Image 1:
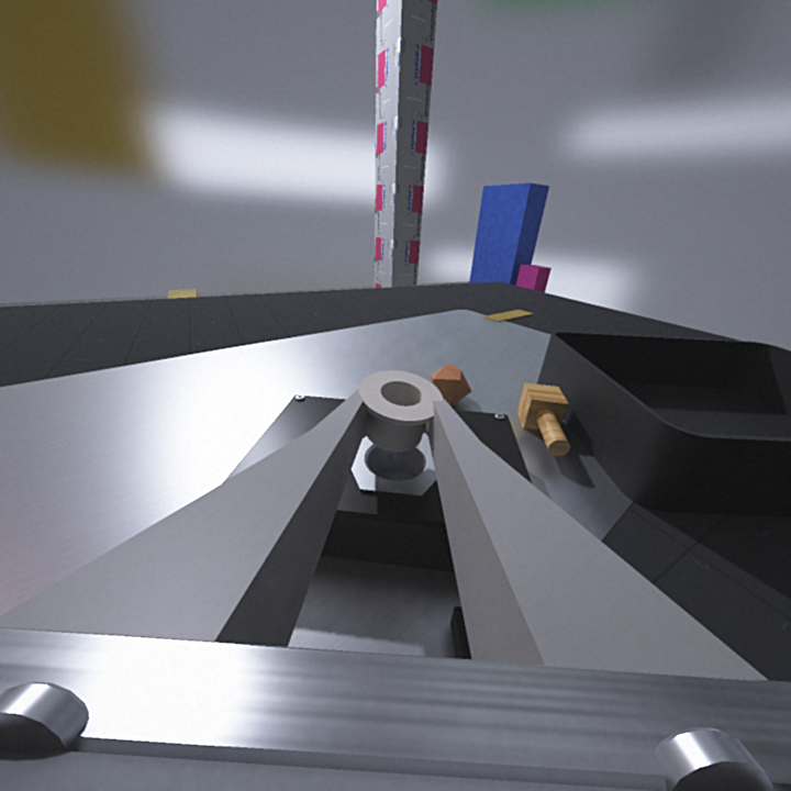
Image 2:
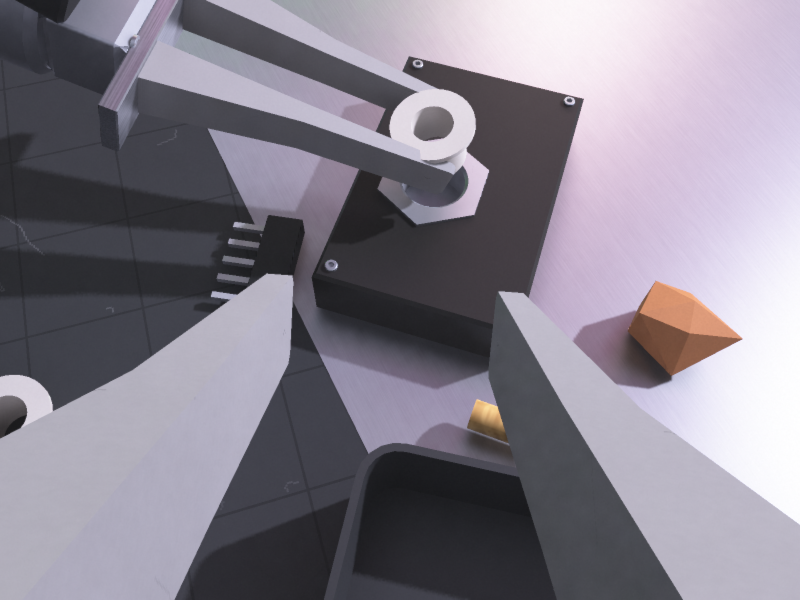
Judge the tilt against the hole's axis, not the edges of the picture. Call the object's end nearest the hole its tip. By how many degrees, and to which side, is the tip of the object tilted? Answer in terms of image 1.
7° to the left
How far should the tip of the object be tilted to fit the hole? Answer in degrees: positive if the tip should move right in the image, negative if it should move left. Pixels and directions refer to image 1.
+7°
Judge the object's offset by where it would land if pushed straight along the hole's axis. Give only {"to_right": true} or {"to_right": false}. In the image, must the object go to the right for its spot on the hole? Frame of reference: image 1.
{"to_right": true}
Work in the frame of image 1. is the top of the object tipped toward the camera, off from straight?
yes
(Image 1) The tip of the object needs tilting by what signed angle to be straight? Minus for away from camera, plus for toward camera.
+6°
